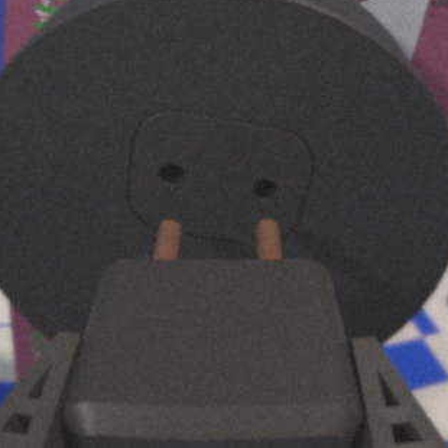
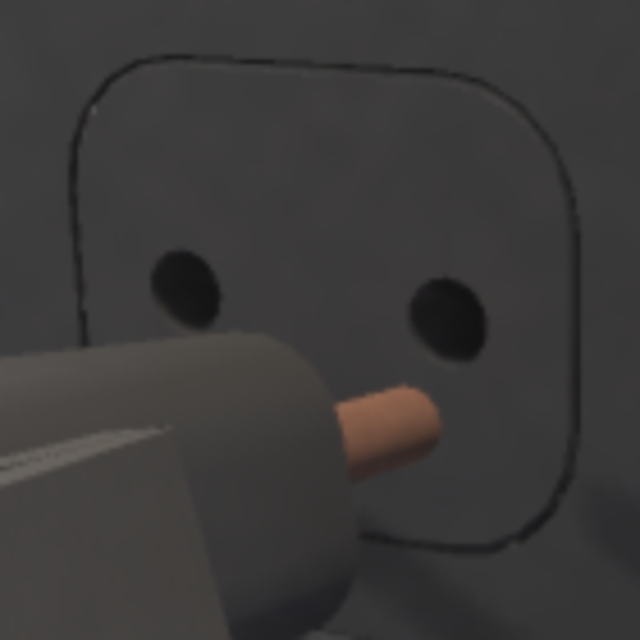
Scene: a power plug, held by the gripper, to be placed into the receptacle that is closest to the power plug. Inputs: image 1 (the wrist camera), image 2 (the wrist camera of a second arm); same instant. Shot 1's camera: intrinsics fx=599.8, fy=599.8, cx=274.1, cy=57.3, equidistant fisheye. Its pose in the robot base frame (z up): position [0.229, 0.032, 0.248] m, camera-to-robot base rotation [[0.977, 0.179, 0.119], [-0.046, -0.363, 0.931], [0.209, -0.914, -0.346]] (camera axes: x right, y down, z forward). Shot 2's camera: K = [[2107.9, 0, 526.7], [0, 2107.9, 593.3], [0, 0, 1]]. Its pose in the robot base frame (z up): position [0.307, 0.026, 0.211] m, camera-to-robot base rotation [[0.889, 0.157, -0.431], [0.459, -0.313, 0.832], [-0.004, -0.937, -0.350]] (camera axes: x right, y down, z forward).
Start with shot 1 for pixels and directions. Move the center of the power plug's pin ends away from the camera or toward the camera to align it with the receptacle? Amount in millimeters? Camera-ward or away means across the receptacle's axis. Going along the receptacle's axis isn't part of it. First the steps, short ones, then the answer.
Shot 1: tip at (218, 227), receptacle at (218, 183)
Shot 2: tip at (276, 434), receptacle at (312, 307)
Let g be the gap along the axis, d the offset away from shot 1's camera, and s the offset to the right in shot 1
s ≈ 0.5 mm
In shot 1 it looks 8.8 mm out along the axis: 0.55 g + 0.84 d = 8.8
In shot 2 it looks 6.3 mm across the axis (down is positive): 0.96 d + 0.27 s = 6.3
Solving: g = 6.2 mm, d = 6.4 mm
Answer: 6.4 mm toward

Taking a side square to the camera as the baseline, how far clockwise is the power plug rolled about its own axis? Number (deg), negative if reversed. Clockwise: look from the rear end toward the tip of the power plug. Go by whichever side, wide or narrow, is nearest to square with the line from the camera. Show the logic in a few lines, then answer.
Across its tip, its midline runs from (159, 227) to (277, 226)
Square to the camera, that would run from (159, 224) to (277, 229)
So it's rolled about 3° counterclockwise
Answer: -3

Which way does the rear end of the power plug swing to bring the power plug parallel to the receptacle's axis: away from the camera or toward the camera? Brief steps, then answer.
If it were straight, the power plug would be seen about 38° from end-on
It's seen about 32° from end-on
Its rear end leans 38 - 32 = 6° toward the camera, so its tip points away from the camera
Answer: Away

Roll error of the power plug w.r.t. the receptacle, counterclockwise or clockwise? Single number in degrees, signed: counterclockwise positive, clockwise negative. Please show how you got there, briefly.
Across its tip, its midline runs from (159, 227) to (277, 226)
Matched to the receptacle, that would run from (160, 218) to (276, 236)
So it's rolled about 11° counterclockwise
Answer: 11
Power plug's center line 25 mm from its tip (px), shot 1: (215, 309)
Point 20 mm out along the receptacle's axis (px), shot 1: (214, 246)
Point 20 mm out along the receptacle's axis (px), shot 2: (108, 381)
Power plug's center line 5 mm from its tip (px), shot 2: (227, 448)
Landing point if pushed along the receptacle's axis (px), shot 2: (333, 408)
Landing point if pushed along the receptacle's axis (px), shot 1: (219, 209)
